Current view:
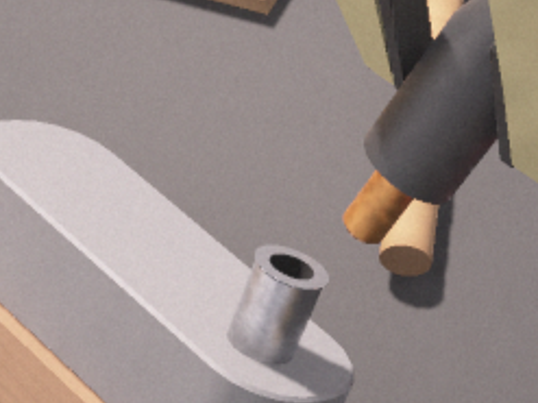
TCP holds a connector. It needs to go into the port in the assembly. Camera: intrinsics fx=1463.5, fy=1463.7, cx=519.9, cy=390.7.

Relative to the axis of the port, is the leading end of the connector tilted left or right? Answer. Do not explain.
left
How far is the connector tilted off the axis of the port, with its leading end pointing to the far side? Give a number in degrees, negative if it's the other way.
8
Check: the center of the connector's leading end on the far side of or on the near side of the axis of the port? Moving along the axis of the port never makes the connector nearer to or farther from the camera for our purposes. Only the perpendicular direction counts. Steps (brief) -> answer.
Leading end at (359, 231), port at (291, 266)
Gap along the axis ≈ 11.6 mm
Pushed straight in, it lands at (325, 311)
Its miss has a component of 28.2 px to the near side
Scale that way ≈ 3.63 px/mm
Offset = 28.2 / 3.63 = 7.8 mm
Final answer: near side
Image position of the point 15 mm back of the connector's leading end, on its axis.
(427, 141)
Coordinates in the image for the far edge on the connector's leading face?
(363, 224)
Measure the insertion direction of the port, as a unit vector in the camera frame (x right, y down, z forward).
[-0.41, 0.79, 0.45]
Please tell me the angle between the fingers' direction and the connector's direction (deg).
43
